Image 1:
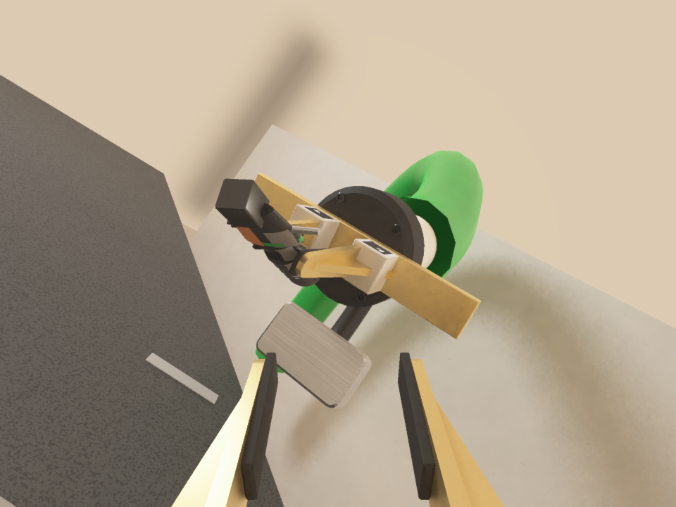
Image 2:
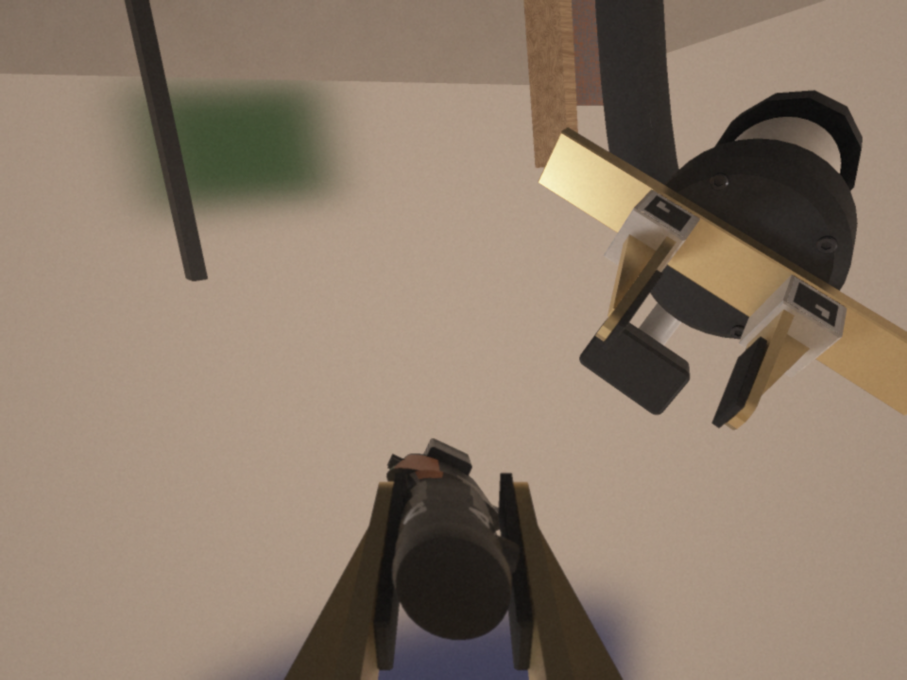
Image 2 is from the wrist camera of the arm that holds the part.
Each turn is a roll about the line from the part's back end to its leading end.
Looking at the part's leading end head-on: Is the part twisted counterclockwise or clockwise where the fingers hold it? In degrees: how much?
25.4° counterclockwise
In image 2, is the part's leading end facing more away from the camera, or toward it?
away
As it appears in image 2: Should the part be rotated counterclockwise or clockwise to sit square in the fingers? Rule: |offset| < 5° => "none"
counterclockwise
